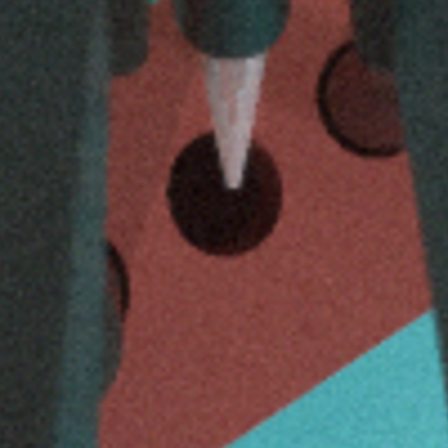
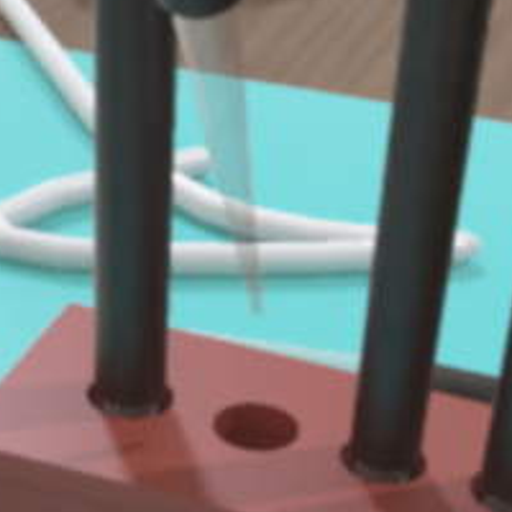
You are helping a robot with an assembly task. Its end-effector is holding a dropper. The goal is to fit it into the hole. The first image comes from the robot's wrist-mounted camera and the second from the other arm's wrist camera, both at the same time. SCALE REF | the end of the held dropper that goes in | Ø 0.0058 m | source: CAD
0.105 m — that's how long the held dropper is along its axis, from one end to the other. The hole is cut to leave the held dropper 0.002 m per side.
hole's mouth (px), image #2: [256, 426]
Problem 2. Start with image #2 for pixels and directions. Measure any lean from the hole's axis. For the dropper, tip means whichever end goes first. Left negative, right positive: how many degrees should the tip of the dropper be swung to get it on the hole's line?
-11°
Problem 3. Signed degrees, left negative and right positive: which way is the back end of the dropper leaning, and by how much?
-11°
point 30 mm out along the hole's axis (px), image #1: [242, 194]
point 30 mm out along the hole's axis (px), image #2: [276, 170]
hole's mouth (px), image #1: [224, 192]
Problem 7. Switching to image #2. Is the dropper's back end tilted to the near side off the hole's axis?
yes
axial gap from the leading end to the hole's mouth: 14.5 mm
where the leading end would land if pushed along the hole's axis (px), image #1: [225, 180]
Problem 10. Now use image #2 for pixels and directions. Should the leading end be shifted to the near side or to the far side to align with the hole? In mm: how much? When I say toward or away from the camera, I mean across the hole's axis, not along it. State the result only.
far side, 0.6 mm
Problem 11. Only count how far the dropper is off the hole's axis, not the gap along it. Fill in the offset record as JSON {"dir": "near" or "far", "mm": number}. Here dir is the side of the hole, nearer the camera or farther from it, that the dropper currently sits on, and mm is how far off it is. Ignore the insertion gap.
{"dir": "near", "mm": 0.6}
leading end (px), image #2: [258, 312]
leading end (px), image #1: [233, 180]
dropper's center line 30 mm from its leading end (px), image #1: [231, 38]
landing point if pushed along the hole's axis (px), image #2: [249, 429]
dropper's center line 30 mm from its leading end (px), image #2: [214, 61]
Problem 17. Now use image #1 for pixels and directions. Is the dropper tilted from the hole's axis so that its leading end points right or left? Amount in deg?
right, 2 deg
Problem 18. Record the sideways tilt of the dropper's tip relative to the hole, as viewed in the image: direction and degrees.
Right, 2°
